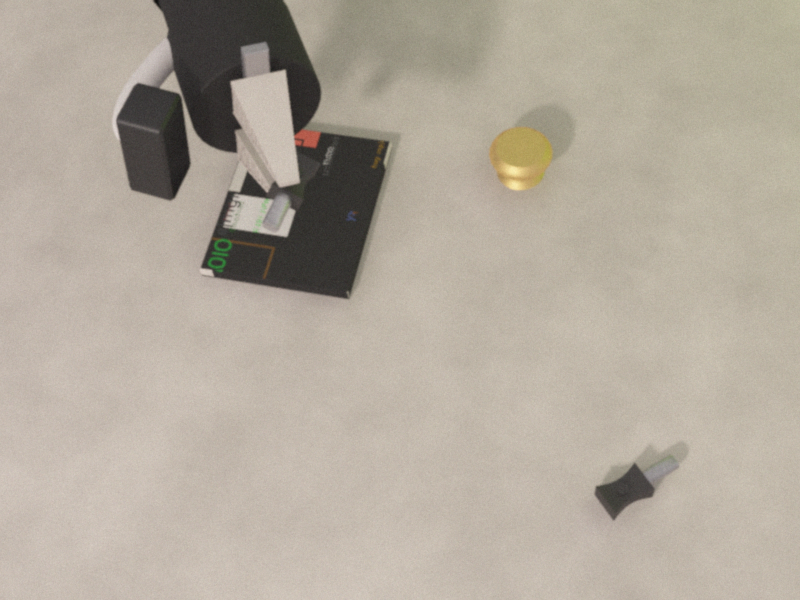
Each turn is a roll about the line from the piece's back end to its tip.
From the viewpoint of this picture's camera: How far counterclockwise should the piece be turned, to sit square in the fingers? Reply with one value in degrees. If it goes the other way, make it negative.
18

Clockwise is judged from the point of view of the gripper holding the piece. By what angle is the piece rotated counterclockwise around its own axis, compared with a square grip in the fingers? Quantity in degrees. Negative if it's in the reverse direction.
18

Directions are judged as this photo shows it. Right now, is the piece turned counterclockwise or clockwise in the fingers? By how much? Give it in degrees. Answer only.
clockwise, 18°
